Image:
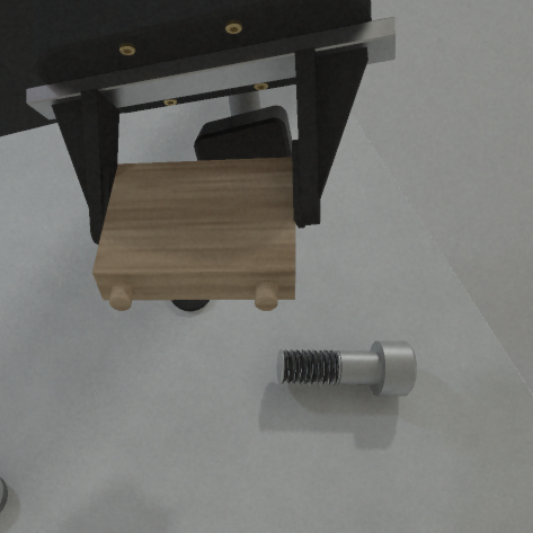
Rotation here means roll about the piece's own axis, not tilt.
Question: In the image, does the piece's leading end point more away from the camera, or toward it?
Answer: toward
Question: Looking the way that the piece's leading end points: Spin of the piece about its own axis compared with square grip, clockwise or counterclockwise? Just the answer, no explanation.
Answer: counterclockwise
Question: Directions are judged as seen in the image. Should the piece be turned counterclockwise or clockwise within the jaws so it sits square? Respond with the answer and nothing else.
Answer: counterclockwise
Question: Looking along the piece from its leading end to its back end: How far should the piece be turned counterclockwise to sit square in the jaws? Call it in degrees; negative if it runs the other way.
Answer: +9
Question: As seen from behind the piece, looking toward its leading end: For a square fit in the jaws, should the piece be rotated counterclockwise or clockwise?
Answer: clockwise
